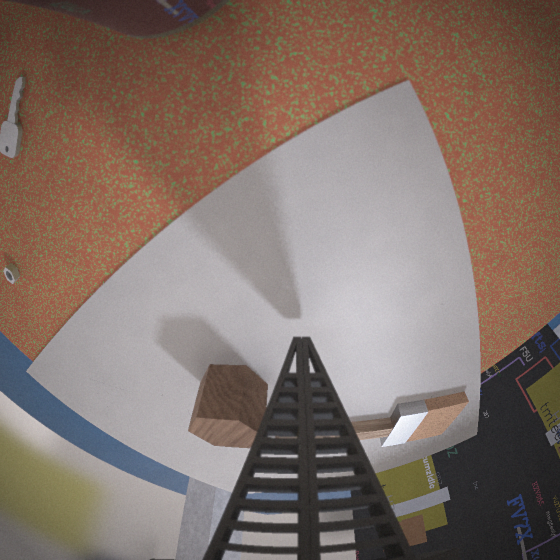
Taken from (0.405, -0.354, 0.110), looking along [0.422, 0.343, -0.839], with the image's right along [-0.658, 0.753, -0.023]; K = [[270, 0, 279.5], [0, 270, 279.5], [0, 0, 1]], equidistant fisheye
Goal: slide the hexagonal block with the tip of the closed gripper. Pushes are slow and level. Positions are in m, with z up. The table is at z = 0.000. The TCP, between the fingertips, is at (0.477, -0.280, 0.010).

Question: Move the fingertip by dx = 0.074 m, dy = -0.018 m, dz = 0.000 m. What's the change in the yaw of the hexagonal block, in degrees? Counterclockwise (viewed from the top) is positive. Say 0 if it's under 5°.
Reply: 30

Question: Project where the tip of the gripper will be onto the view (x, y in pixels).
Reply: (202, 382)

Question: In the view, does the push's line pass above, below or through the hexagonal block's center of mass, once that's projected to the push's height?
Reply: Above it

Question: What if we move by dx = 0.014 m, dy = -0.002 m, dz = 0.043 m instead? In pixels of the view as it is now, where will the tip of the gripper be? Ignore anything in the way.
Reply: (278, 421)

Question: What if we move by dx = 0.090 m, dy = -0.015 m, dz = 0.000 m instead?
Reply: (196, 393)

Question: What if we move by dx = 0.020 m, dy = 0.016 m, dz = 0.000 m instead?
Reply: (296, 369)

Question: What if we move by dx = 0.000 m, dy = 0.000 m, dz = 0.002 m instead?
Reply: (301, 343)
